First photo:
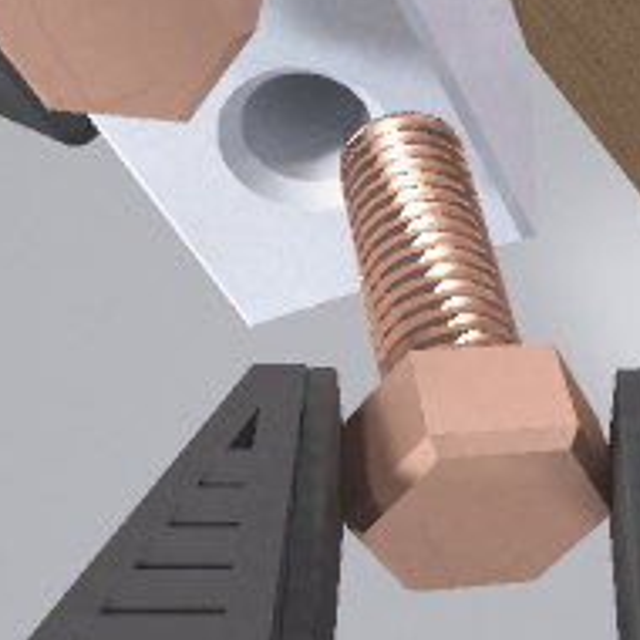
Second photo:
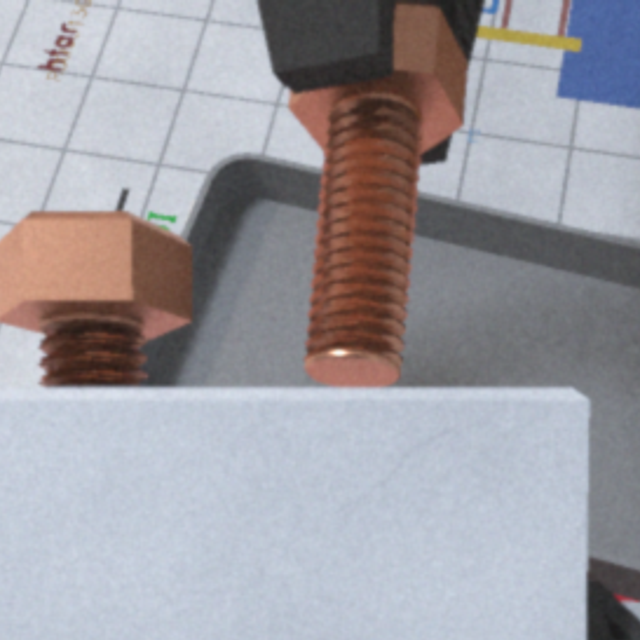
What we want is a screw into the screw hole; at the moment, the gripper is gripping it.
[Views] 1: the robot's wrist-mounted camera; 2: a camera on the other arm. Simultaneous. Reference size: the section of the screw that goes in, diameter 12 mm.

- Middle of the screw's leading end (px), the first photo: [401, 160]
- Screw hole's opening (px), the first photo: [305, 141]
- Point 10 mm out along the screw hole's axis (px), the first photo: [297, 210]
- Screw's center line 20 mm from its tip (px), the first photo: [439, 314]
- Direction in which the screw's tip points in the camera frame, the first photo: [-0.20, -0.76, 0.62]
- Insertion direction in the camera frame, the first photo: [-0.01, -0.76, 0.65]
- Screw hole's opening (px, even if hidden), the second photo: [346, 412]
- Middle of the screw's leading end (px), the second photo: [352, 374]
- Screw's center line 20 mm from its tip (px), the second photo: [366, 214]
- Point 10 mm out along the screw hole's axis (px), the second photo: [346, 320]
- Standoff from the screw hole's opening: 5.8 mm
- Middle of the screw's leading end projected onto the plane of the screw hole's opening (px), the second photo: [351, 423]
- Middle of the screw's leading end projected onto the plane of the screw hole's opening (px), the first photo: [403, 122]
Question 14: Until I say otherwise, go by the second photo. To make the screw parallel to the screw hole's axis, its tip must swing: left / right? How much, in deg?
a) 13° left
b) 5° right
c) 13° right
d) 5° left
b
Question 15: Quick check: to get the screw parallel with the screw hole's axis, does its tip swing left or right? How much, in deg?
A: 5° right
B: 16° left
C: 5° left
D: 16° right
A
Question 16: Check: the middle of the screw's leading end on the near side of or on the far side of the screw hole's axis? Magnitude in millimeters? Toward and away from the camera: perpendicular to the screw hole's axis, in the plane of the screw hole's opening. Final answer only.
9.7 mm to the far side
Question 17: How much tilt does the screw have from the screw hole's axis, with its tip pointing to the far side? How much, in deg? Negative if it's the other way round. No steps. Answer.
-10
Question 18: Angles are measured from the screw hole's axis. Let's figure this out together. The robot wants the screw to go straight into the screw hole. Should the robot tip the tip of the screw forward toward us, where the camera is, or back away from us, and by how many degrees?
Back away from us, 10 degrees.
